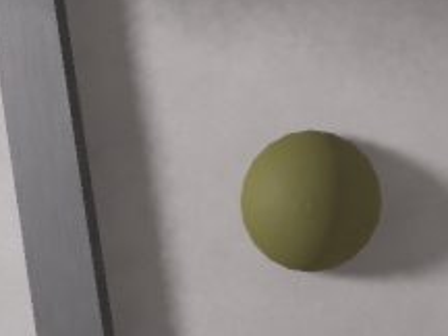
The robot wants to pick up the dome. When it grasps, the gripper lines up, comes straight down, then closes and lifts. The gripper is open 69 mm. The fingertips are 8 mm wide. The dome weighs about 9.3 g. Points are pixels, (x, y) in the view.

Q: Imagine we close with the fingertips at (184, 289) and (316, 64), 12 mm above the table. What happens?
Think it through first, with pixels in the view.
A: Way in: clear.
The fingers overlap it by 2 mm from their tips.
They only catch its edge, so the first finger pushes it aside.
Answer: A finger catches its edge, and pushes it aside.
